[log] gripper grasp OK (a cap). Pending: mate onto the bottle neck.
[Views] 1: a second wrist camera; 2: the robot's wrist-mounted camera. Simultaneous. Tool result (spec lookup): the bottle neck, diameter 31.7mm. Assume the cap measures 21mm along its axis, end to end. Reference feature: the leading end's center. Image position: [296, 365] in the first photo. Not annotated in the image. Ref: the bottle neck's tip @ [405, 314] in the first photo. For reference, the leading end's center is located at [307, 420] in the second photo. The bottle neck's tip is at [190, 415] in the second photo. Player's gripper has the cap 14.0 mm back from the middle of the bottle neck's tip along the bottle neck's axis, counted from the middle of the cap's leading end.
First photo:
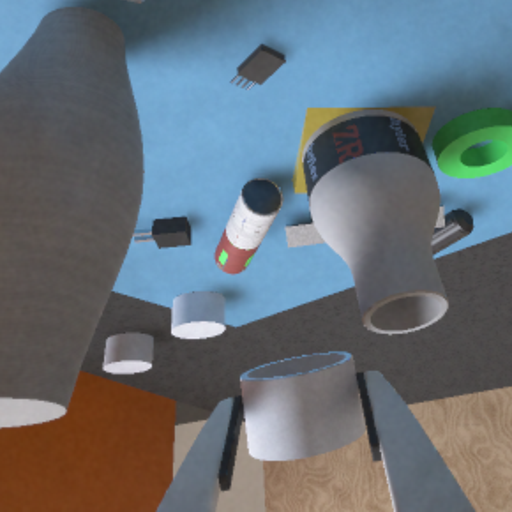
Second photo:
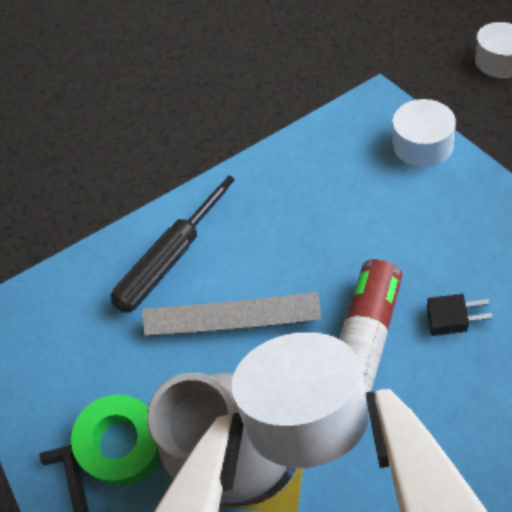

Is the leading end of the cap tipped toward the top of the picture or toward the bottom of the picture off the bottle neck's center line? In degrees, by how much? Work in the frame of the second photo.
down, 29°

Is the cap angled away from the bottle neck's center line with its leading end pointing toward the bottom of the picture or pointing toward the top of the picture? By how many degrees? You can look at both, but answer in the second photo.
down, 29°

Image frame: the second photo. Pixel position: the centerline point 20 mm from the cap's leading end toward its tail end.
[296, 377]

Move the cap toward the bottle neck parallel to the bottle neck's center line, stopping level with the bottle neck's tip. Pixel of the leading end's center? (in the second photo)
[312, 427]

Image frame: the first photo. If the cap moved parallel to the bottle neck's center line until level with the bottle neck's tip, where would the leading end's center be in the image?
[292, 322]

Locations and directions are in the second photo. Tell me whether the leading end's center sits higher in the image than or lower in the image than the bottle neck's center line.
lower

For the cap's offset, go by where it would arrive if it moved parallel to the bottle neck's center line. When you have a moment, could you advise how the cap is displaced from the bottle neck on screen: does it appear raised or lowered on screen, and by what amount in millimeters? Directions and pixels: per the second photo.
Lowered, 3.8 mm

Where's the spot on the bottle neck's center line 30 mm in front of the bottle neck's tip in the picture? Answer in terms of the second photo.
[162, 396]

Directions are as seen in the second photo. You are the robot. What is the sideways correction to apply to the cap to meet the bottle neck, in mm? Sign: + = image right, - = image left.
-41.0 mm

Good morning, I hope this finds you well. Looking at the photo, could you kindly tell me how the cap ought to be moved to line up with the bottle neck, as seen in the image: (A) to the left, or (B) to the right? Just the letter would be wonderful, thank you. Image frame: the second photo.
A

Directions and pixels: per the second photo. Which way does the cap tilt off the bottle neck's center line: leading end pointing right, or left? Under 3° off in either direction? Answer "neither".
right

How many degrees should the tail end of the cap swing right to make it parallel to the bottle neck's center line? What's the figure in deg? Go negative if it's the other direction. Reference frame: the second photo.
4

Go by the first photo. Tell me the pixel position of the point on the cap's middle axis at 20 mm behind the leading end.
[307, 435]

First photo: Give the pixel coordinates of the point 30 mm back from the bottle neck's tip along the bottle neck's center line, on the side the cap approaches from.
[431, 406]

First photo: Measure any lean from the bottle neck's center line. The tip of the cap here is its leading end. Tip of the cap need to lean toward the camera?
No
